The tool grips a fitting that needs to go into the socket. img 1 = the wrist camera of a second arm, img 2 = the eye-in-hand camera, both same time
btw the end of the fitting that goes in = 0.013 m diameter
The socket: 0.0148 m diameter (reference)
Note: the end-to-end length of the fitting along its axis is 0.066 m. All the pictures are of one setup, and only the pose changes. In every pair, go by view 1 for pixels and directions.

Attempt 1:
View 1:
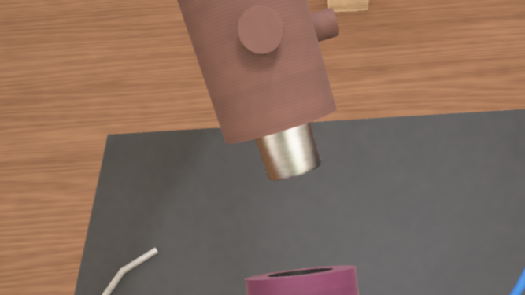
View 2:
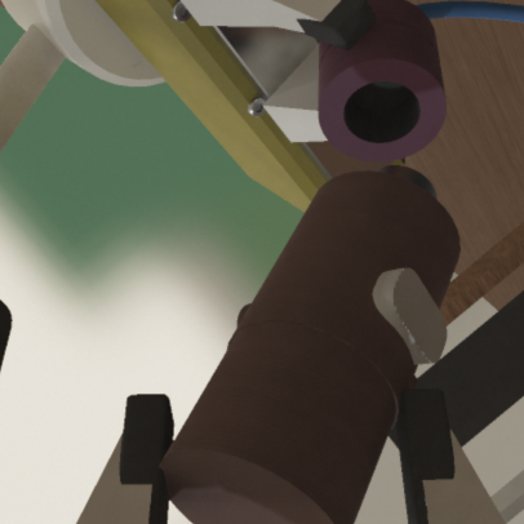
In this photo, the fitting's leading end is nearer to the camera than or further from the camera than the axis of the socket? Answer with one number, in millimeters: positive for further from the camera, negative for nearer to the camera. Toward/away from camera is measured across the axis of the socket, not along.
2.3

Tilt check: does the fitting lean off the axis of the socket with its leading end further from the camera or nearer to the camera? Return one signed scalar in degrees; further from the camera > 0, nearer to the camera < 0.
18

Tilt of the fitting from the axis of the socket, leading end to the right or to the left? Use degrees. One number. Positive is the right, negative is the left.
11

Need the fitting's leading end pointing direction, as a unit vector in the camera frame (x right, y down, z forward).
[0.28, 0.92, 0.26]

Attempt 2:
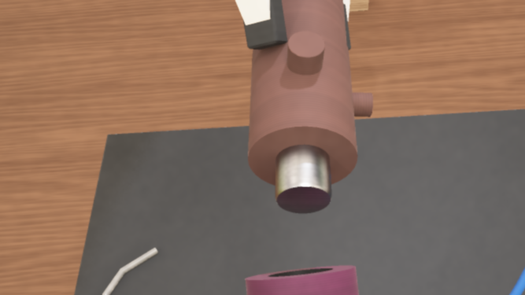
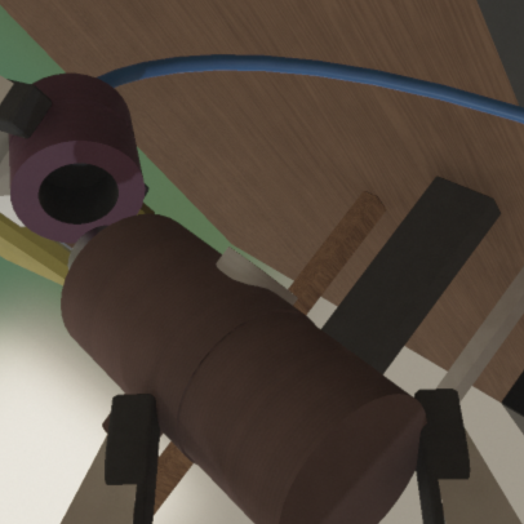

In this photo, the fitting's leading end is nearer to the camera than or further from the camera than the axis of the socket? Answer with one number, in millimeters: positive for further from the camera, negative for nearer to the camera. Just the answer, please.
1.2

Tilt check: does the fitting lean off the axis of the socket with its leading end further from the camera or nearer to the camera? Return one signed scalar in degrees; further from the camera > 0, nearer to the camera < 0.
-27

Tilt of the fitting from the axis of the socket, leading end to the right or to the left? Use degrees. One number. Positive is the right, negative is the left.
-5

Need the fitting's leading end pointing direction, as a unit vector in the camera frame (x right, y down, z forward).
[0.02, 0.87, -0.49]
